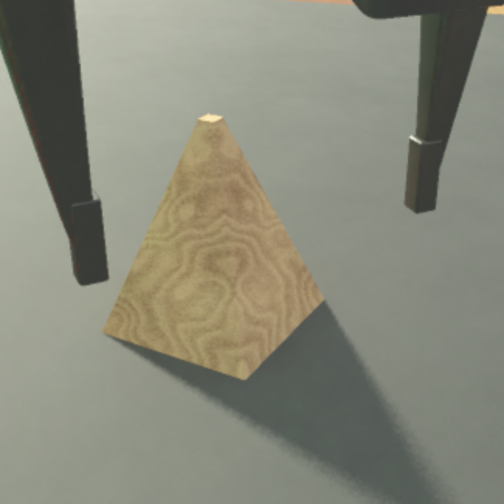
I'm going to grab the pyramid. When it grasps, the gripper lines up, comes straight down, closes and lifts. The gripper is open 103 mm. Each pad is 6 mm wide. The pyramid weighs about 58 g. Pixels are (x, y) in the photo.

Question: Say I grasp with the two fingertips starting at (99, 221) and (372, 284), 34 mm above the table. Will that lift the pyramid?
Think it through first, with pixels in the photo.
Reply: Way in: clear.
The fingers overlap it by 31 mm from their tips.
Width at the pads: 34 mm
Once gripped, the pads press on it about 20° from head-on.
Weight: about 58 g
Center of mass: (215, 265), 10 mm horizontally from the middle of where it's gripped
The pads can hold that.
Answer: Yes
